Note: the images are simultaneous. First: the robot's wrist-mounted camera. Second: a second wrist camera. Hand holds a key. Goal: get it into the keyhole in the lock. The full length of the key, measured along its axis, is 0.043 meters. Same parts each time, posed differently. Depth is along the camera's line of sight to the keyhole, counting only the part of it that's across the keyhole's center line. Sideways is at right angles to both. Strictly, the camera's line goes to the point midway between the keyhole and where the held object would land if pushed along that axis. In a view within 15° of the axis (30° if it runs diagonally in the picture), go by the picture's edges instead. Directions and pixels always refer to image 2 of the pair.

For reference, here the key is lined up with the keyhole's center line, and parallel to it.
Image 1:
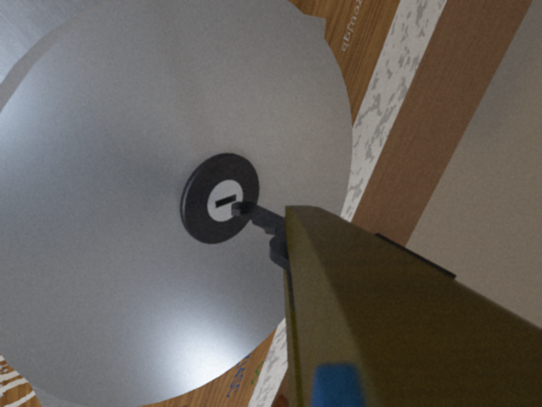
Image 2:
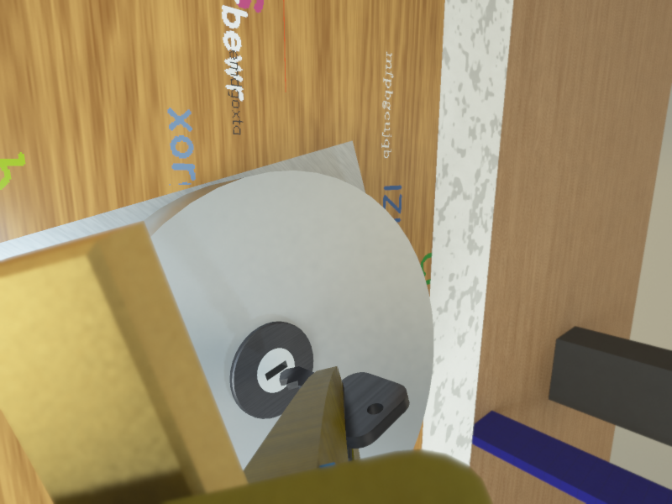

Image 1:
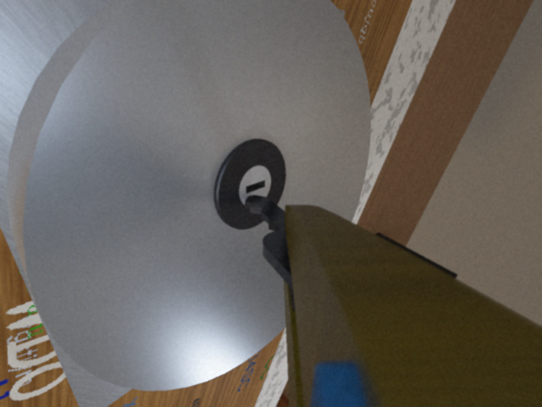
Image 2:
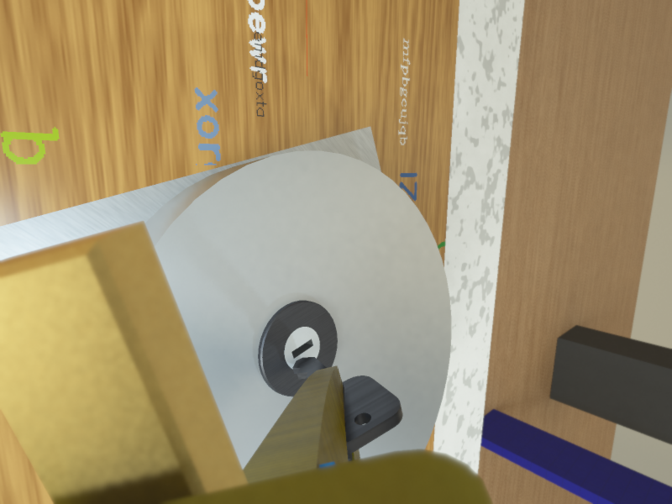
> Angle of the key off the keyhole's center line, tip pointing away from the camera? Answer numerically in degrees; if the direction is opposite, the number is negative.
10
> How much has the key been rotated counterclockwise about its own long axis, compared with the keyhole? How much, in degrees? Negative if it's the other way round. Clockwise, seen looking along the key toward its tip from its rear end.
-1
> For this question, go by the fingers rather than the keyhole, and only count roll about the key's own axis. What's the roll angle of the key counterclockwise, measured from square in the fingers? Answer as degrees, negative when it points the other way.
-1
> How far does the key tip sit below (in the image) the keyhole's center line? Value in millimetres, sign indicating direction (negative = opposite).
4.0
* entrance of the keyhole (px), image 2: (302, 348)
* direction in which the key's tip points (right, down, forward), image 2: [-0.46, -0.14, 0.88]

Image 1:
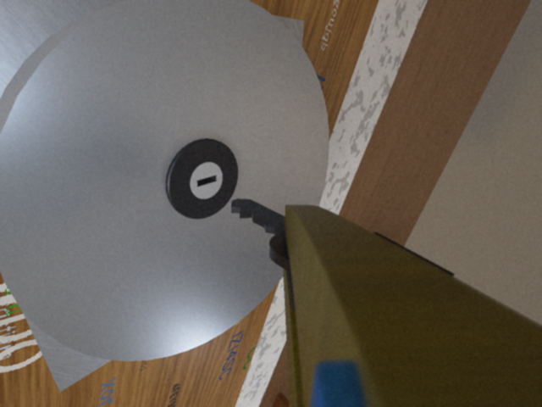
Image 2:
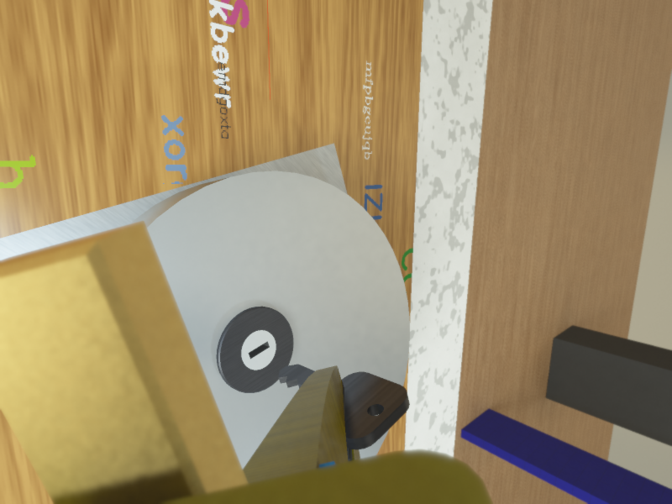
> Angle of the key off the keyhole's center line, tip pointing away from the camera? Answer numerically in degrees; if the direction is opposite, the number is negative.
-1
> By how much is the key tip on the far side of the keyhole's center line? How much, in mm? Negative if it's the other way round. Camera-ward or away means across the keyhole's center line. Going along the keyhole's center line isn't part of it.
-2.8
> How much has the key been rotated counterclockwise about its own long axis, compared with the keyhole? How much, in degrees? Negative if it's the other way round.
0
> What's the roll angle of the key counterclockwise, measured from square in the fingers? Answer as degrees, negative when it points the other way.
0
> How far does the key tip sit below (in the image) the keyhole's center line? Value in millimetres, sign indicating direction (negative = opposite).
3.2
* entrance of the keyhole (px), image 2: (259, 349)
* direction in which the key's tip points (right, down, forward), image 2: [-0.66, -0.05, 0.75]

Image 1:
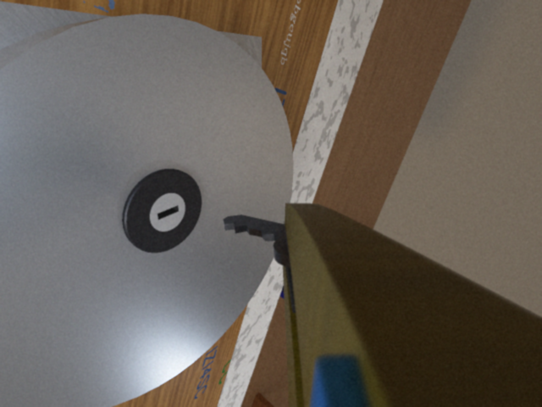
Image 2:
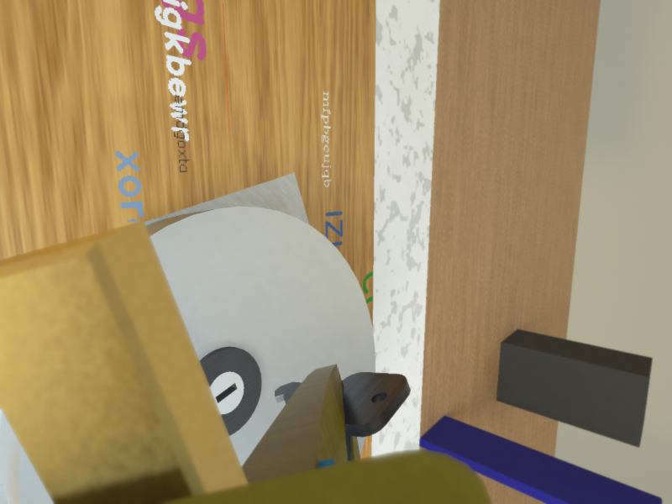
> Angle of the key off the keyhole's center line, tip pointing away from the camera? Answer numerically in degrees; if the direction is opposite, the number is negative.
4
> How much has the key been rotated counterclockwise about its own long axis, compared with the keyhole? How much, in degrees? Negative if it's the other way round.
-1
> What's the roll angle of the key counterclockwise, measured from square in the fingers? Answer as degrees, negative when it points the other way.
-1
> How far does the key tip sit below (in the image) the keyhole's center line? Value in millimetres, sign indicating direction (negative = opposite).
-5.4
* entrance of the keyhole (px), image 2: (226, 392)
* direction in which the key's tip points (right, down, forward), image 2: [-0.73, 0.15, 0.67]
